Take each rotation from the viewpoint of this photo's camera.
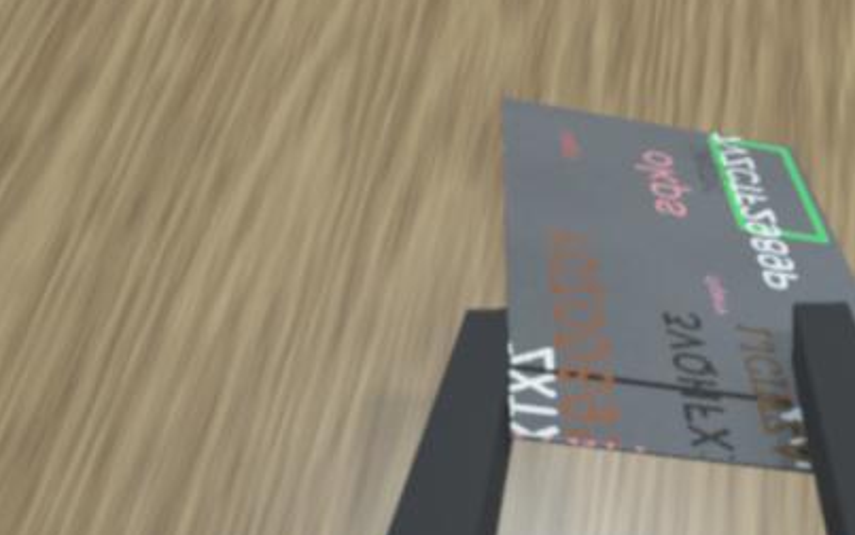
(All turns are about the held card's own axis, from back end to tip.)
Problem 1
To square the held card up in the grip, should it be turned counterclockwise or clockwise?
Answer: Counterclockwise

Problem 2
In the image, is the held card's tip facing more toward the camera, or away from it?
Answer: Away
